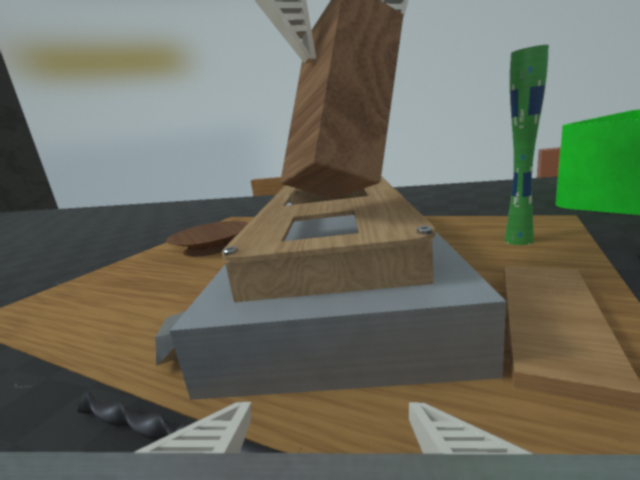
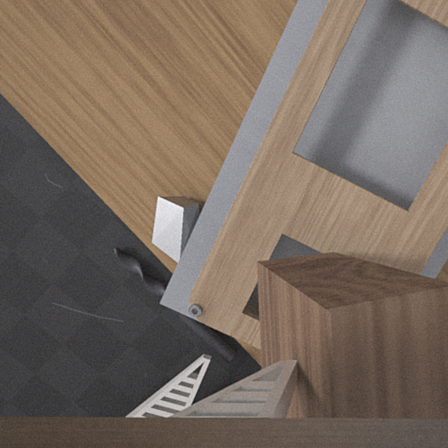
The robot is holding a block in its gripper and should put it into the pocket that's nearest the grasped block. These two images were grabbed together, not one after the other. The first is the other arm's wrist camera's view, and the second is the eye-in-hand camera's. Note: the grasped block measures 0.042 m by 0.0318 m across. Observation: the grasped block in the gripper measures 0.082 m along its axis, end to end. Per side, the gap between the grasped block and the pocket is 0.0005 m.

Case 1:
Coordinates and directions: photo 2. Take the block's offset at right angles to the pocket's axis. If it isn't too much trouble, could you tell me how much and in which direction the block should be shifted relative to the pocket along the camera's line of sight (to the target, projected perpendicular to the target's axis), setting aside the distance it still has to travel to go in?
2.8 mm away from the camera
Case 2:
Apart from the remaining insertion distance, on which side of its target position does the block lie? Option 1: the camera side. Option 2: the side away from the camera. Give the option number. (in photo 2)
1
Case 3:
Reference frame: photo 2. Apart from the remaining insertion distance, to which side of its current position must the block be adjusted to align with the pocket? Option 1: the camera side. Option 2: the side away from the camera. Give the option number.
2
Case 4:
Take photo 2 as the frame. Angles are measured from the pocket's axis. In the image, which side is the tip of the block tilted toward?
Left
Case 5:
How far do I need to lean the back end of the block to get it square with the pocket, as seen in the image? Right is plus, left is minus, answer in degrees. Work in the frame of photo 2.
-18°
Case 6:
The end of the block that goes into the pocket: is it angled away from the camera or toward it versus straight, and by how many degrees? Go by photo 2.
Away from the camera, 24°
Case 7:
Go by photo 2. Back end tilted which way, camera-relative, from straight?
Toward the camera.
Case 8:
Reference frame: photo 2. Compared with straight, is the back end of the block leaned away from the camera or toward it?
Toward the camera
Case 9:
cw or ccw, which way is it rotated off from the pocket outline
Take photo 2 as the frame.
ccw
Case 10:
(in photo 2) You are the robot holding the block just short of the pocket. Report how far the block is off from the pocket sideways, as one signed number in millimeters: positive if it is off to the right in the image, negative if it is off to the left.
+4.6 mm
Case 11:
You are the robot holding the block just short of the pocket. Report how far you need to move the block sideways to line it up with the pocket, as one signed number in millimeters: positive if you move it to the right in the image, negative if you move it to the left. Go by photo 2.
-4.6 mm
